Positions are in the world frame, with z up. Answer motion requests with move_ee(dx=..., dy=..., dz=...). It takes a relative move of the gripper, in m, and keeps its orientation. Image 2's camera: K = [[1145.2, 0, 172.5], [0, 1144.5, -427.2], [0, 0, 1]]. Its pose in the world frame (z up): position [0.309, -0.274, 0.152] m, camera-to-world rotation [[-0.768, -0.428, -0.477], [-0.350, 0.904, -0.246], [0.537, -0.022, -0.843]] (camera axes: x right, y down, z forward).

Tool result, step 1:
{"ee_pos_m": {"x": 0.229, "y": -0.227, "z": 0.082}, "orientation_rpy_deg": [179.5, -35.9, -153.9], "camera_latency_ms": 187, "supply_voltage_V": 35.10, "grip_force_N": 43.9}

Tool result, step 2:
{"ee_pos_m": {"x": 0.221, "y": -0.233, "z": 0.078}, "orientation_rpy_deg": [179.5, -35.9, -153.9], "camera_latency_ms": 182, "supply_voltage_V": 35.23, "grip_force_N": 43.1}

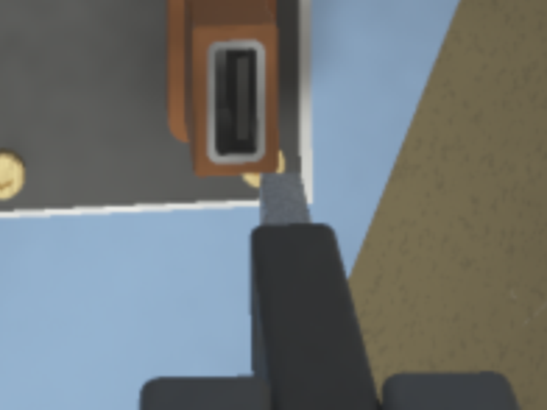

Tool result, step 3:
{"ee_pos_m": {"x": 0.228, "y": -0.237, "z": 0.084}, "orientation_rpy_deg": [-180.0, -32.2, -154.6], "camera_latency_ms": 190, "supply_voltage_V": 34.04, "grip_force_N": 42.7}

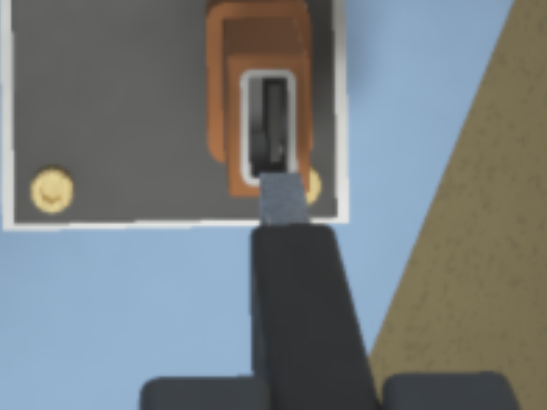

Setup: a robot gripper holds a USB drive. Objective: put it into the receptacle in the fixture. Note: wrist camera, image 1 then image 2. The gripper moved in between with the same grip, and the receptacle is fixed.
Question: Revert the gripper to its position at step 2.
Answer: move_ee(dx=-0.007, dy=0.004, dz=-0.006)

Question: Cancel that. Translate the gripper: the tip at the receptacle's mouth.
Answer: move_ee(dx=-0.010, dy=-0.006, dz=-0.017)

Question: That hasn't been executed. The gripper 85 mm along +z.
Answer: move_ee(dx=0.000, dy=0.000, dz=0.085)
